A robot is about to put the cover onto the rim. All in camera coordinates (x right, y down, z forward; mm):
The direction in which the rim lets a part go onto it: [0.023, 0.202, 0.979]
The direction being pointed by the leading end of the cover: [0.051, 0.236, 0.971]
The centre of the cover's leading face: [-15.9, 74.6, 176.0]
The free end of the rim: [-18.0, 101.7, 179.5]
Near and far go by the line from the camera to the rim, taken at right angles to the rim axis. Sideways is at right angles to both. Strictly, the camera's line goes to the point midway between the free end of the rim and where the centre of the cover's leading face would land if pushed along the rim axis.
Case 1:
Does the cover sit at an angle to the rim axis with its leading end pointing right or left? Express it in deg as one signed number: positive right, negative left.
2
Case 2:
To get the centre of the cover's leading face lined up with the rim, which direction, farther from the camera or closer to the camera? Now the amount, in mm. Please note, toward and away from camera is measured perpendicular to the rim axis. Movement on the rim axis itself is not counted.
Farther, 24.7 mm
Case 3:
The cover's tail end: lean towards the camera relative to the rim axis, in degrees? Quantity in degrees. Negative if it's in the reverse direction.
1
